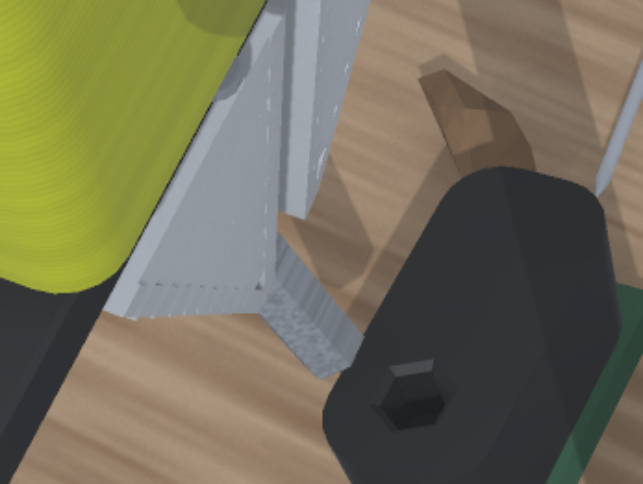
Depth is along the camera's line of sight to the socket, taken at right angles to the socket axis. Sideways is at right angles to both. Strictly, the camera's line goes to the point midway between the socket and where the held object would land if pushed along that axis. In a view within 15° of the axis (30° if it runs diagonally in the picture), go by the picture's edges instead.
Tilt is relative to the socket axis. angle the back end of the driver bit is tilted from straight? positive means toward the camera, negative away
-12°
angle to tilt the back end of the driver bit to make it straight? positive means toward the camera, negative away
+12°
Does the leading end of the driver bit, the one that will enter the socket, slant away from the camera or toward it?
toward
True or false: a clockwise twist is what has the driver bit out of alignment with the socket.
False
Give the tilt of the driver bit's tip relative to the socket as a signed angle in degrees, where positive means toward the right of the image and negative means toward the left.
+12°
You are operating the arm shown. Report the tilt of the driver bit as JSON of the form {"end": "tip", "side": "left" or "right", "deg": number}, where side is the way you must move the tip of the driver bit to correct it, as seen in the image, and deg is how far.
{"end": "tip", "side": "left", "deg": 12}
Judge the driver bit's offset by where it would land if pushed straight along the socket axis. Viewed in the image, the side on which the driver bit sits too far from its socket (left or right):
Left
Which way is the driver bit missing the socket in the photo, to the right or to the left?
It's missing it to the left.
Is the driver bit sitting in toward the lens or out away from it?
out
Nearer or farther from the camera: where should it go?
nearer
